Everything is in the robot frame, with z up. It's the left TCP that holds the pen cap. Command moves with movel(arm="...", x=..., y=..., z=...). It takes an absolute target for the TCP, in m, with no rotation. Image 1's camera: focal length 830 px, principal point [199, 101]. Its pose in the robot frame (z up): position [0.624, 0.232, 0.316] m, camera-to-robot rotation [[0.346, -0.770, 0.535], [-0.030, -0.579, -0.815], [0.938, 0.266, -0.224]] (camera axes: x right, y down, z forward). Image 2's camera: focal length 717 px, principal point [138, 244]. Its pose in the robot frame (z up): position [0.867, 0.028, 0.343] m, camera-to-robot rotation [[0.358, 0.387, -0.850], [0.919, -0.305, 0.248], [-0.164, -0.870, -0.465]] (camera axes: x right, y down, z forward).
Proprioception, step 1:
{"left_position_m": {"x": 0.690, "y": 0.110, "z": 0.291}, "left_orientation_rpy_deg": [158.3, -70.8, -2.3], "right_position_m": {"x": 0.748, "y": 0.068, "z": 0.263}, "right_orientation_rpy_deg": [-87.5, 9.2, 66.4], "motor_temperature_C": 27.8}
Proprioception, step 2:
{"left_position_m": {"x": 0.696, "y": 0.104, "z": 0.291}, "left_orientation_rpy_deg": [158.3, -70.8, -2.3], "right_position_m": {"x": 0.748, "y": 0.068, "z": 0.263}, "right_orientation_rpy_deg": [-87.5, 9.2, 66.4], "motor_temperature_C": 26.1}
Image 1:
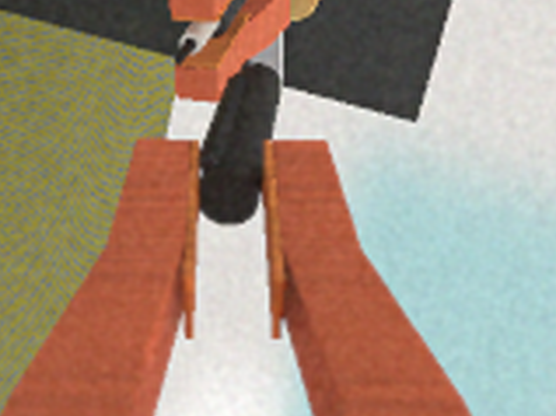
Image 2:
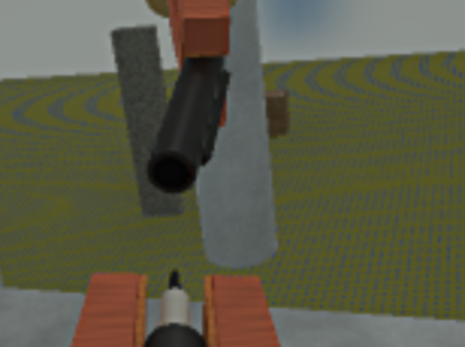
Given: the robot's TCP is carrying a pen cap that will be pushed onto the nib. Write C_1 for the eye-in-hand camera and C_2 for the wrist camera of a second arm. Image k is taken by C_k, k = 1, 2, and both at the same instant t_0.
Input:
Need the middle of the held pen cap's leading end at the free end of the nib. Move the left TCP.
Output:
movel(arm="left", x=0.700, y=0.100, z=0.269)
